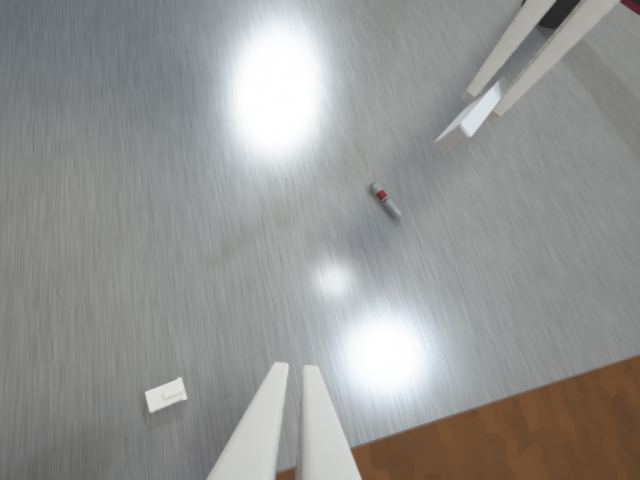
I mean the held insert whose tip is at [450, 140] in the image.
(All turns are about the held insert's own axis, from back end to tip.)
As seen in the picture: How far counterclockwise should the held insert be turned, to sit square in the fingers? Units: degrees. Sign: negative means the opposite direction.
15
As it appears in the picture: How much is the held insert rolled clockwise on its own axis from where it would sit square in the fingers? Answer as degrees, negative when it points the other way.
15
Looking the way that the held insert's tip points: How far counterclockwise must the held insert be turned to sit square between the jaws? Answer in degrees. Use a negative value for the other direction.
-15
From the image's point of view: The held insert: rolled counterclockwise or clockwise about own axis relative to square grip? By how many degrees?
15° clockwise
